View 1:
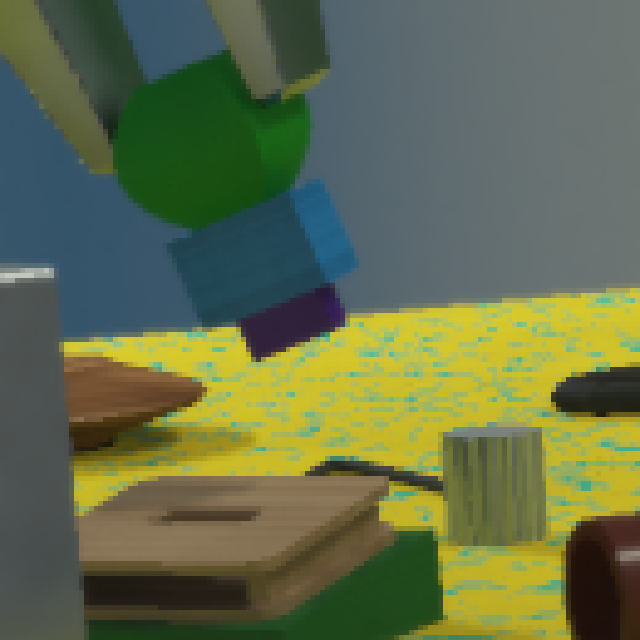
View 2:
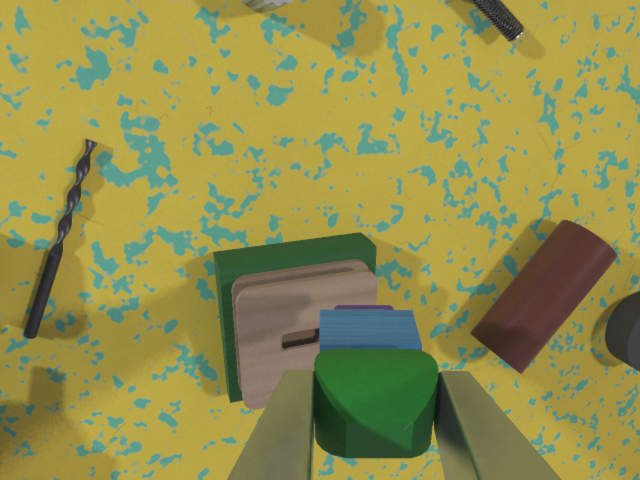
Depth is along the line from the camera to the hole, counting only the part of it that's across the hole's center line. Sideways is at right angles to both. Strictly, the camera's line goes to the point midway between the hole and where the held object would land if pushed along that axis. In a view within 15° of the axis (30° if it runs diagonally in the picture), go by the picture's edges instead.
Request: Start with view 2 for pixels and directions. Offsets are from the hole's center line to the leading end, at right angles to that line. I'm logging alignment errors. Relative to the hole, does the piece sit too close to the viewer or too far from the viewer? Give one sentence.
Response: It sits too close to the viewer.

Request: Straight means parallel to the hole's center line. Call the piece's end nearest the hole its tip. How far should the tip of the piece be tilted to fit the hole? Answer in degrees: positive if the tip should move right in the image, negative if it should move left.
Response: -16°

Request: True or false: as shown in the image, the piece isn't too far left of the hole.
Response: True

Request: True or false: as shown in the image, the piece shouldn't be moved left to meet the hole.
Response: False

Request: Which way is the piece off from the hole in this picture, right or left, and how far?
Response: Right, 15.8 mm

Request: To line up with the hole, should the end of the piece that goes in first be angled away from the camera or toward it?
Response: toward

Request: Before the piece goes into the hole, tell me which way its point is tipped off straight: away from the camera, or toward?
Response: Away
